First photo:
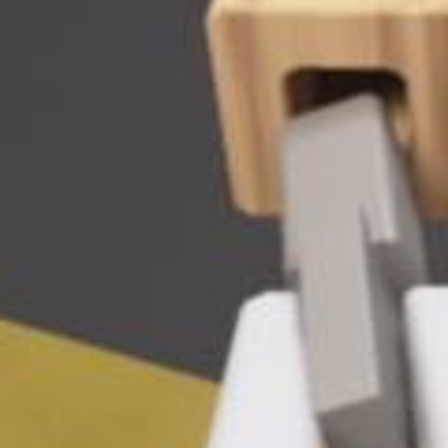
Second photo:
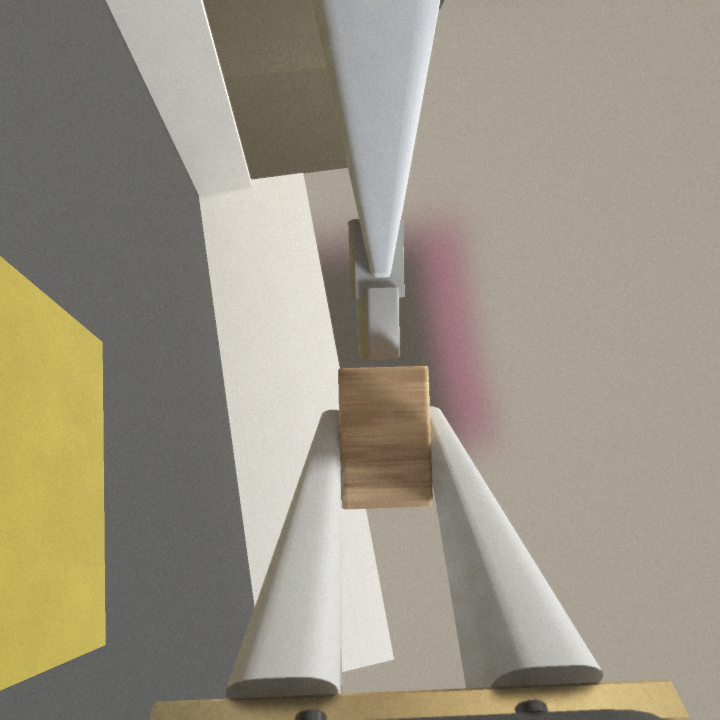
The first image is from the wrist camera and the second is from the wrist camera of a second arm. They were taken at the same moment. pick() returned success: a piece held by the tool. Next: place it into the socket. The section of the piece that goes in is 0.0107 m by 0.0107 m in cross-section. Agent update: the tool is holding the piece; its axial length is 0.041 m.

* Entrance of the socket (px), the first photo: [348, 120]
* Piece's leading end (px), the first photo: [344, 146]
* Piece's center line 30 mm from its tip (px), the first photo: [367, 368]
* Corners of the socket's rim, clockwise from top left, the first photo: [283, 70], [404, 72], [412, 169], [295, 165]
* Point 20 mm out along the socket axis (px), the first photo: [316, 256]
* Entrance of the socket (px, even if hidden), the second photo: [380, 368]
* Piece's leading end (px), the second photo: [378, 357]
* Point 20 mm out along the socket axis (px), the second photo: [378, 304]
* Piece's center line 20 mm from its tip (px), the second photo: [377, 292]
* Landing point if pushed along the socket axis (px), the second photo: [379, 368]
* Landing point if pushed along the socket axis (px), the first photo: [349, 124]
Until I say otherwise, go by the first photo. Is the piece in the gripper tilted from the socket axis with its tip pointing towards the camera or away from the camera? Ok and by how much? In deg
Away, 3°
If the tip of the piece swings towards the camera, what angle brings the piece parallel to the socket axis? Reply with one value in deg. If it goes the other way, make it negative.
+3
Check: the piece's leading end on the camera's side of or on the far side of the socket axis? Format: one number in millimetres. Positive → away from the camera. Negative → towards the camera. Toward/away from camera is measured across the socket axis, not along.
+0.5
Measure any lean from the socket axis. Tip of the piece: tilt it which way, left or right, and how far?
12° to the right
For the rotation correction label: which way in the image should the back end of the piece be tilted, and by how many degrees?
Left, 12°
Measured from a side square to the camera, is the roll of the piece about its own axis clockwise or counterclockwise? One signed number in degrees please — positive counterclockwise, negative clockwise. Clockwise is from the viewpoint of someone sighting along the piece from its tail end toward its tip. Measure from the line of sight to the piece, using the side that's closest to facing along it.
+15
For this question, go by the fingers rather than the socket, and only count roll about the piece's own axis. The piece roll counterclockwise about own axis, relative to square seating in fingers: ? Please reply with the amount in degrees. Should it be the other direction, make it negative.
+21
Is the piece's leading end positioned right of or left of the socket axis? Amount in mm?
Right, 0.1 mm
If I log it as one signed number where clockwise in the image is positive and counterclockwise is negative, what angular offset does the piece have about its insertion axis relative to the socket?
-15°
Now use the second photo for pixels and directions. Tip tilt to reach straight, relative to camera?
12° toward the camera.
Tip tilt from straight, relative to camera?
12° away from the camera.
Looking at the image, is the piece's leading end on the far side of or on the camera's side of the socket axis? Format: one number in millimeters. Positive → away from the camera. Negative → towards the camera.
-0.1
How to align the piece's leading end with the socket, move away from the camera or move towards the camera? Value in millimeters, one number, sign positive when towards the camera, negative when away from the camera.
-0.1
